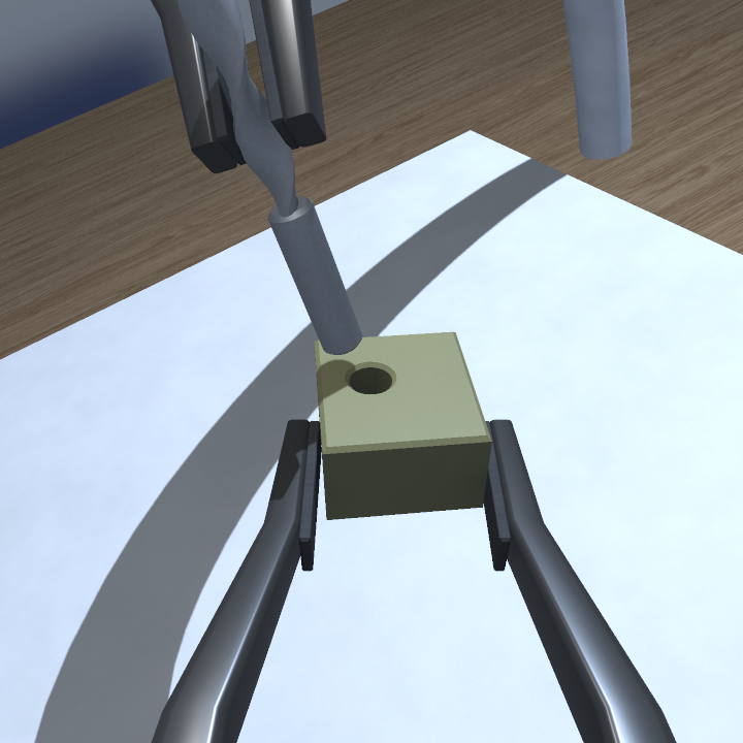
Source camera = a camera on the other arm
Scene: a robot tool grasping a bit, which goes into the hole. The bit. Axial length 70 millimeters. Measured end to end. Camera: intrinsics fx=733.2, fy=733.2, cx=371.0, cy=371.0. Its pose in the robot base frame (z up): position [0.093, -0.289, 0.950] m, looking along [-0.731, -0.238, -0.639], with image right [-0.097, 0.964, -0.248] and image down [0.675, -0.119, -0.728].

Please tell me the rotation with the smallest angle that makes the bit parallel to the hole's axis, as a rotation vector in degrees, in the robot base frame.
[-16, -2, -1]
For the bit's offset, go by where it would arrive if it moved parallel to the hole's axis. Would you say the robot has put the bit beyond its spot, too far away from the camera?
Yes
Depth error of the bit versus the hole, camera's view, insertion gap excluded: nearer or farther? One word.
farther
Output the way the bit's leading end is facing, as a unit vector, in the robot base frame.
[0.04, 0.04, -1.00]
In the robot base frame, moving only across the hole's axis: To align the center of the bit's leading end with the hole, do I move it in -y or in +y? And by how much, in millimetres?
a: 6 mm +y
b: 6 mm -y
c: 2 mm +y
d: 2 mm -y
a
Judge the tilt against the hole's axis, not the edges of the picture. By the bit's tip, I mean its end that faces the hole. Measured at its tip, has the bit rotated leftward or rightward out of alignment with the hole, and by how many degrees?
Rightward, 16.5°
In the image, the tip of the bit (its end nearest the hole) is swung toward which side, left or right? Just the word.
right
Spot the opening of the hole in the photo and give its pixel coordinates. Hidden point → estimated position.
[370, 377]
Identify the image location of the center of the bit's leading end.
[343, 344]
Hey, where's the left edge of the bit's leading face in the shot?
[327, 348]
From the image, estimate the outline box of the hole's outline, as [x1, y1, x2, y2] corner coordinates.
[348, 364, 392, 391]
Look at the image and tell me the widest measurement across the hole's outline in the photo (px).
43 px
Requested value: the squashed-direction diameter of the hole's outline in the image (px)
27 px
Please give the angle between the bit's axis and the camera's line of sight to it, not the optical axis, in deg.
56.2°
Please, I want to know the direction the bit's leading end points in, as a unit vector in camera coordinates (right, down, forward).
[0.29, 0.75, 0.60]
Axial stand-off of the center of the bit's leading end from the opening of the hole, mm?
5 mm
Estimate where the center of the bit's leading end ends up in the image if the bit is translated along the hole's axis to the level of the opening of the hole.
[344, 365]
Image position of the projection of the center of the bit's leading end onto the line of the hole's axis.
[370, 356]
